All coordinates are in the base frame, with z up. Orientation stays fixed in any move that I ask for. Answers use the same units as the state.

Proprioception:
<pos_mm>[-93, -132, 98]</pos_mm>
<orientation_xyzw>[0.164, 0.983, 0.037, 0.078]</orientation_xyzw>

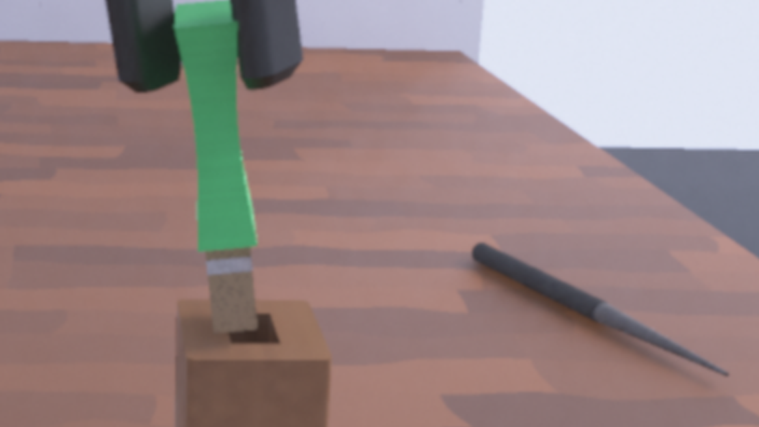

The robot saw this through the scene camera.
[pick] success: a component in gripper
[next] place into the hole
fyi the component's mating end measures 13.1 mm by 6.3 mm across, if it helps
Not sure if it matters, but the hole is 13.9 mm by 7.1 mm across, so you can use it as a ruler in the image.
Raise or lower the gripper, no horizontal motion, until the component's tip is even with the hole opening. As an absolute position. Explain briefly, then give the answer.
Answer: Now at [-93, -132, 98]
Move by [0, 0, -2]
x: -93 + 0 = -93
y: -132 + 0 = -132
z: 98 - 2 = 96
Final answer: [-93, -132, 96]
